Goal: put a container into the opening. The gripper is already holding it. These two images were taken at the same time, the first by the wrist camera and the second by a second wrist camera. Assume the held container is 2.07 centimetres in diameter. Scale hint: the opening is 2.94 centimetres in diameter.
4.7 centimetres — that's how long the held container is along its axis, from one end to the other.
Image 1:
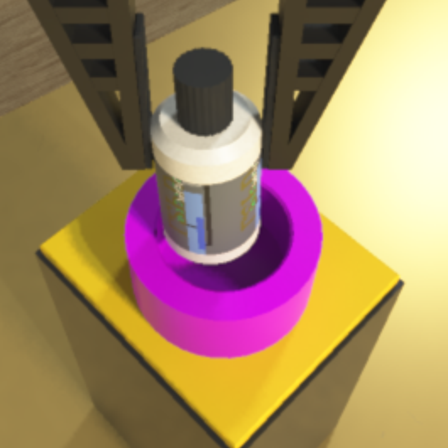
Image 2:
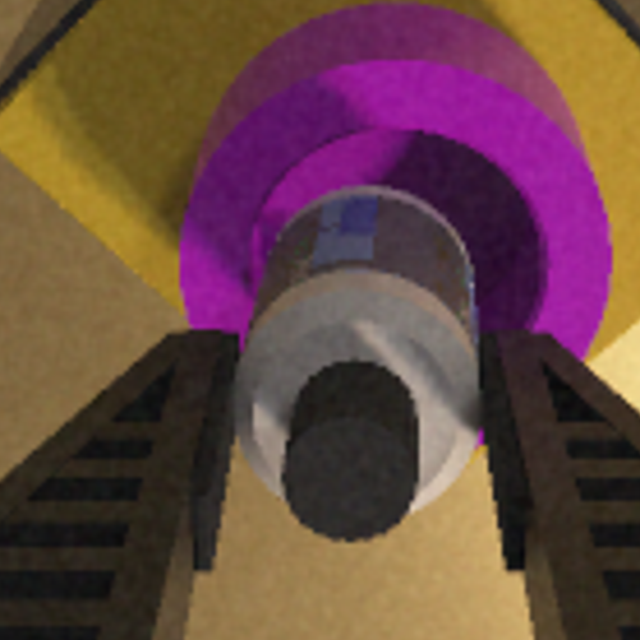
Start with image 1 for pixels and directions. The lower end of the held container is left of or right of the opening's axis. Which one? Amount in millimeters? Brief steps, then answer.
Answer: Leading end at (211, 228), opening at (223, 228)
Gap along the axis ≈ 1.0 mm
Pushed straight in, it lands at (211, 230)
Its miss has a component of 12.1 px left
Scale that way ≈ 4.56 px/mm
Offset = 12.1 / 4.56 = 2.7 mm
=> 2.7 mm left

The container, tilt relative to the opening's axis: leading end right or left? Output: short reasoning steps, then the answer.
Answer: Leading end at (211, 228)
30 mm back along its center line: (206, 135)
If it were straight, that would be at (212, 146)
The difference has a component of 6.2 px left
At about 5.35 px/mm, that's 6.2 / 5.35 = 1.2 mm
Its tail end leans asin(1.2 / 30) = 2° that way, so its leading end points right
=> right

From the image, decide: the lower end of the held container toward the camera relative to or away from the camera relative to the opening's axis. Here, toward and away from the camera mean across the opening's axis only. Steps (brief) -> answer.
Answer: Image 1: leading end at (211, 228), opening at (223, 228)
Image 2: leading end at (368, 281), opening at (395, 272)
Let g be the gap along the axis, d the offset away from image 1's camera, and s the offset to the right in image 1
s ≈ -2.7 mm
In image 1 it looks -0.2 mm out along the axis: 0.51 g + 0.86 d + 0.01 s = -0.2
In image 2 it looks 0.8 mm out along the axis: 0.39 g - 0.92 d + 0.07 s = 0.8
Solving: g = 0.9 mm, d = -0.7 mm
=> toward

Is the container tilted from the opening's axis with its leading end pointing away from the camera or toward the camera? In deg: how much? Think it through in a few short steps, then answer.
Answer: Leading end at (211, 228)
30 mm back along its center line: (206, 135)
If it were straight, that would be at (212, 146)
The difference has a component of 11.6 px away from the camera
At about 4.26 px/mm, that's 11.6 / 4.26 = 2.7 mm
Its tail end leans asin(2.7 / 30) = 5° that way, so its leading end points toward the camera
=> 5° toward
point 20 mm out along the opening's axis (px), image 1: (225, 177)
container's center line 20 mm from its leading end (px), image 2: (361, 352)
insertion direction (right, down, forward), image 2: [0.00, -0.46, 0.89]
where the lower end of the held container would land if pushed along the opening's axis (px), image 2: (368, 278)
